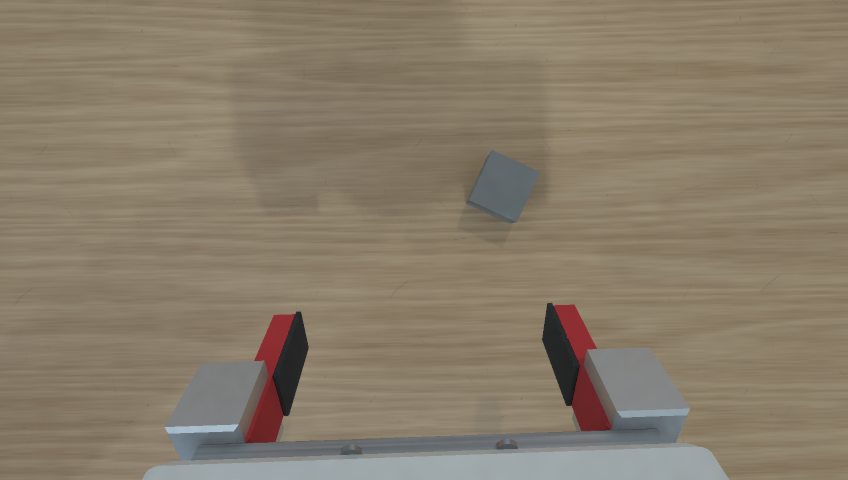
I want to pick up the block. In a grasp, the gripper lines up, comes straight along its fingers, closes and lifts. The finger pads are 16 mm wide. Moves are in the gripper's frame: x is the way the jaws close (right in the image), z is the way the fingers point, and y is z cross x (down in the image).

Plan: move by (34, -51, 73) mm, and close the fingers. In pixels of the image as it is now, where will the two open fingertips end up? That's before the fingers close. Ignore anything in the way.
(402, 120) and (592, 114)

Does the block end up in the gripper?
No

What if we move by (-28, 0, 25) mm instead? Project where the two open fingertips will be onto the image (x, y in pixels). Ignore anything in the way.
(247, 288) and (455, 280)

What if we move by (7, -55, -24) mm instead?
(273, 217) and (628, 205)

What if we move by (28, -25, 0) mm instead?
(382, 265) and (642, 257)

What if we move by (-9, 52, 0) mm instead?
(303, 430) and (507, 423)

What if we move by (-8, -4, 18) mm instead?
(291, 289) and (510, 281)

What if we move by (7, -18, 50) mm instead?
(340, 215) and (534, 209)

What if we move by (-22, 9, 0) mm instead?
(245, 350) and (478, 342)
